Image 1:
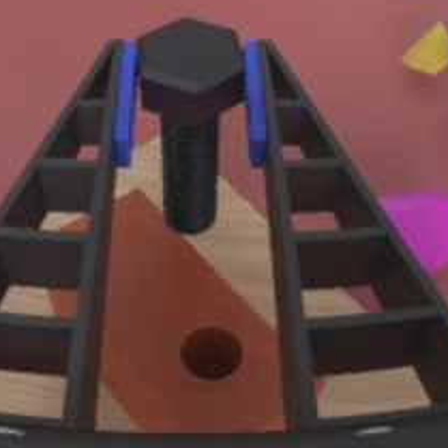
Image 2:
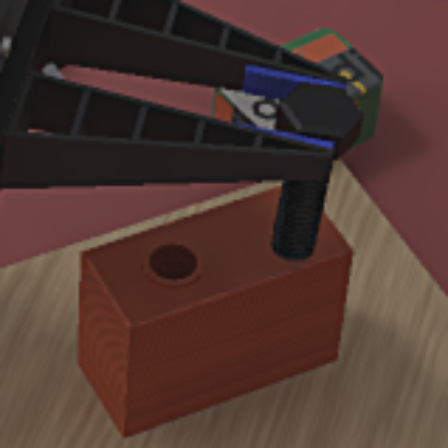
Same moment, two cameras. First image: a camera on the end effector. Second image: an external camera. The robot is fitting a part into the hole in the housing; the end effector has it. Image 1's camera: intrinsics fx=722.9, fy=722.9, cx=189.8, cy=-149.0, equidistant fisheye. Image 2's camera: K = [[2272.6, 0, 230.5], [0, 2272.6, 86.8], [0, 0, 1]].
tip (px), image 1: (190, 216)
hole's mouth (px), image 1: (211, 353)
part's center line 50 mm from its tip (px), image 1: (190, 49)
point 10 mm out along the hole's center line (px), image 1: (213, 334)
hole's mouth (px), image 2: (173, 261)
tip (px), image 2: (292, 246)
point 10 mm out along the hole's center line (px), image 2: (175, 235)
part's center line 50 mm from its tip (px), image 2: (321, 106)
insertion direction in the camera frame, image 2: [-0.07, 0.74, 0.67]
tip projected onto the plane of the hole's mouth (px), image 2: (289, 268)
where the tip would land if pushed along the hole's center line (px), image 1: (189, 235)

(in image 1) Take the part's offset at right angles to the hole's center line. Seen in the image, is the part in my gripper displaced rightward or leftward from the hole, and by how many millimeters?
Leftward, 6.7 mm

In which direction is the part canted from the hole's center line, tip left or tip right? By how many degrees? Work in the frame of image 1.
right, 1 degree

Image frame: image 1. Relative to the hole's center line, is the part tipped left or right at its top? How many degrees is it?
left, 1 degree

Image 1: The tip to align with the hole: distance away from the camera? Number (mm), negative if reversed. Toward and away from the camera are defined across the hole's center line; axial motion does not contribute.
-30.2

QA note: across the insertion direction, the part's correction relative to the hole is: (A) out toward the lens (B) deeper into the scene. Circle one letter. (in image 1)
A

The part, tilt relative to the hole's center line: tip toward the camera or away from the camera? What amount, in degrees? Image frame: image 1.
toward, 3 degrees

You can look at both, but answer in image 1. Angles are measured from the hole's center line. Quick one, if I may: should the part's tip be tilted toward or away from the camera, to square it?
Away

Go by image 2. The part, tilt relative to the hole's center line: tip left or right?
left
